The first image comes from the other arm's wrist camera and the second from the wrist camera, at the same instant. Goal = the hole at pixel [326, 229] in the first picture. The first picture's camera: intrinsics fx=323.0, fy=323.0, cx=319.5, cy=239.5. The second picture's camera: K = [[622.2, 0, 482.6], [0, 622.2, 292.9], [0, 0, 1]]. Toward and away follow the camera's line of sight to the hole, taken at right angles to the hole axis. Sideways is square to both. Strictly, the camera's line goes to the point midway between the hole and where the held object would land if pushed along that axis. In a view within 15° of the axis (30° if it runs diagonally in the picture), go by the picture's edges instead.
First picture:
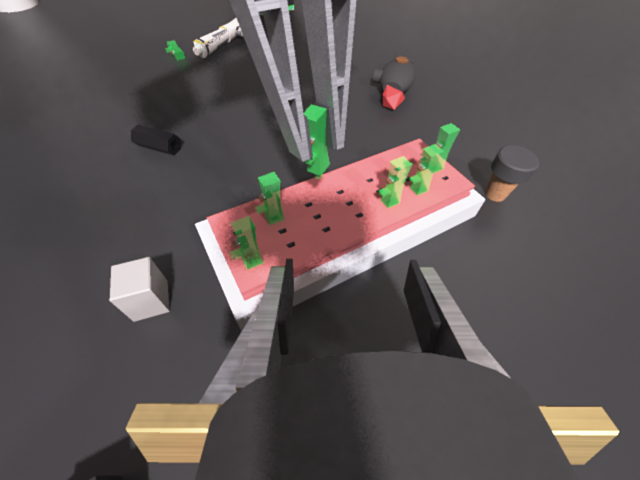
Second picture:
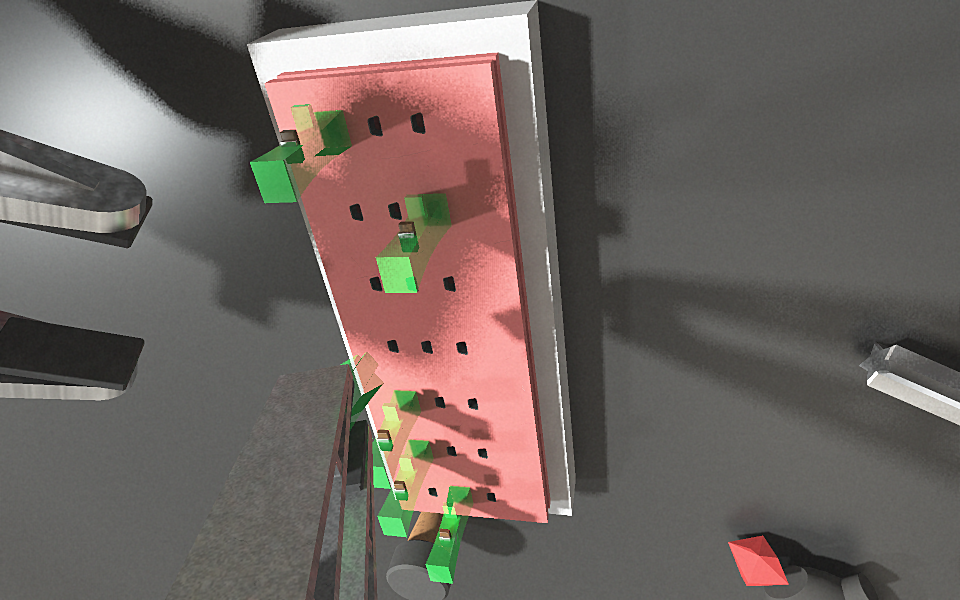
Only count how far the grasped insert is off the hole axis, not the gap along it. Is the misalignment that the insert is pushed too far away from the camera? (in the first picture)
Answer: Yes
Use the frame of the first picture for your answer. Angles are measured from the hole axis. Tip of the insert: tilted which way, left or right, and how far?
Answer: 5° to the right
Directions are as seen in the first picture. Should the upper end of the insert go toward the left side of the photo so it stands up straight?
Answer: No
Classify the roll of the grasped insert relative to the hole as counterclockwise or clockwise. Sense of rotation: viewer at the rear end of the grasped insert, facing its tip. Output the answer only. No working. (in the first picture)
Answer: counterclockwise
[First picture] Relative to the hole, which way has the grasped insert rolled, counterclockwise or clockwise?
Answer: counterclockwise
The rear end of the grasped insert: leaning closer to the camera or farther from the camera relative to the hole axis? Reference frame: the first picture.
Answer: closer
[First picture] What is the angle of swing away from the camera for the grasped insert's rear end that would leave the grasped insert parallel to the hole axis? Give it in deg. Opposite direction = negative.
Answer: 3
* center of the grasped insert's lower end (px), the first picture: (319, 176)
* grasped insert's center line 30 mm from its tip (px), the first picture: (314, 120)
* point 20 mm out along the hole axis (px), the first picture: (328, 203)
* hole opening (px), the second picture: (375, 284)
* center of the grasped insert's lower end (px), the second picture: (369, 359)
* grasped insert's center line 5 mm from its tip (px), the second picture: (360, 373)
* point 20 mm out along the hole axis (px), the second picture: (346, 332)
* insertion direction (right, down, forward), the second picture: [0.20, -0.56, 0.80]
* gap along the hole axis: 29.0 mm
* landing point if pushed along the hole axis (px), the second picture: (409, 285)
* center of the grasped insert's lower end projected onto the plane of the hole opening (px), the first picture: (318, 217)
